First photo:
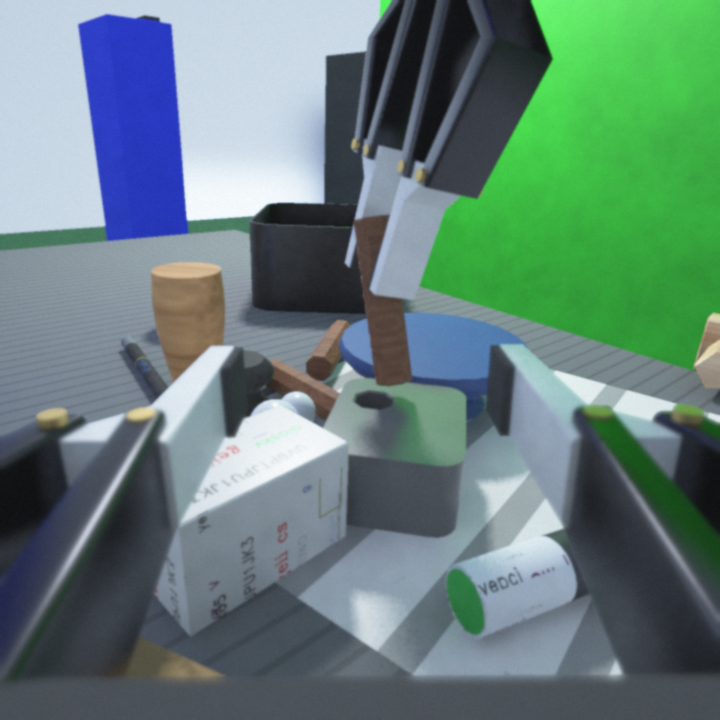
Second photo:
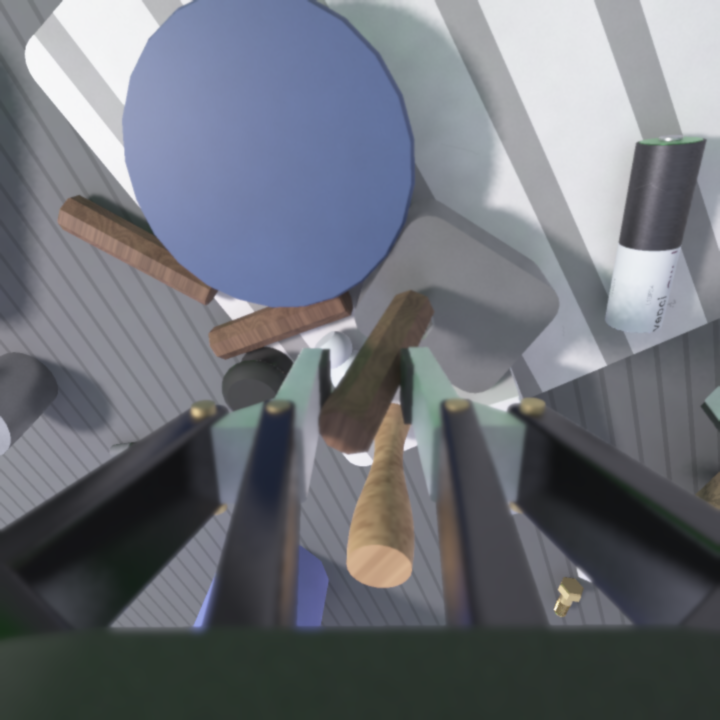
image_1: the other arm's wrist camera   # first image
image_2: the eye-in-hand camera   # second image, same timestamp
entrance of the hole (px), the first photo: (373, 399)
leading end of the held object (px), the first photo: (393, 381)
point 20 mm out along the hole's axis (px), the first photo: (376, 356)
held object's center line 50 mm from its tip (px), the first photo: (378, 264)
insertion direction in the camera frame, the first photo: [-0.04, 0.92, 0.38]
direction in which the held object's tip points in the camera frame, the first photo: [0.14, 0.97, 0.19]
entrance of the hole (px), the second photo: (410, 321)
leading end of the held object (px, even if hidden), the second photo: (412, 309)
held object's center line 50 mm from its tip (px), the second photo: (367, 389)
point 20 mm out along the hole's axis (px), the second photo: (409, 345)
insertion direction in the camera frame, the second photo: [0.11, -0.50, 0.86]
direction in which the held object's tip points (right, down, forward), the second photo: [0.35, -0.55, 0.76]
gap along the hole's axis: 7.6 mm
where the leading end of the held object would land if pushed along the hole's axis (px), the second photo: (412, 301)
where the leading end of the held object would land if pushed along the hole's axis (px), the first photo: (392, 397)

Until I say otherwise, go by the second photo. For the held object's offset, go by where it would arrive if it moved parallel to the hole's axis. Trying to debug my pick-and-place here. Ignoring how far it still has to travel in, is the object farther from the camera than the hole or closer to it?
Closer

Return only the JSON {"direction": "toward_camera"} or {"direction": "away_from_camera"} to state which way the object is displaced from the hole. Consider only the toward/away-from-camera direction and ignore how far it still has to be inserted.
{"direction": "toward_camera"}

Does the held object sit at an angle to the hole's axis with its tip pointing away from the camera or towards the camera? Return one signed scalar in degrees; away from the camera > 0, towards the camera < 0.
-6

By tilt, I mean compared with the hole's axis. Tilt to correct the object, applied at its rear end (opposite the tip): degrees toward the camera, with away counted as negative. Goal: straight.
6°

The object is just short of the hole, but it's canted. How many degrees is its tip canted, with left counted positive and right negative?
-14°
